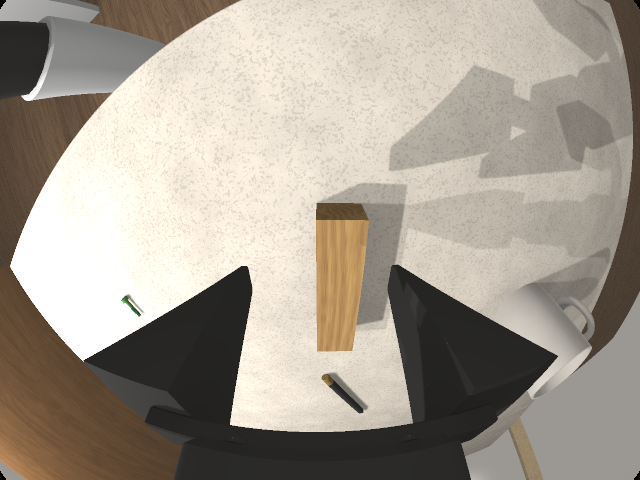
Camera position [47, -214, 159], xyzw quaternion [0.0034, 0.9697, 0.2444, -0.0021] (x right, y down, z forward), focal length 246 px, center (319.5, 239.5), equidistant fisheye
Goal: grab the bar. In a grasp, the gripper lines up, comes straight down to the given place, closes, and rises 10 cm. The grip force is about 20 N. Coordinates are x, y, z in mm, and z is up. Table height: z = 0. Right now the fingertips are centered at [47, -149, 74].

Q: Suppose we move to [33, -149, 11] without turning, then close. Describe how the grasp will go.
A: It's held firmly, and lifts cleanly.
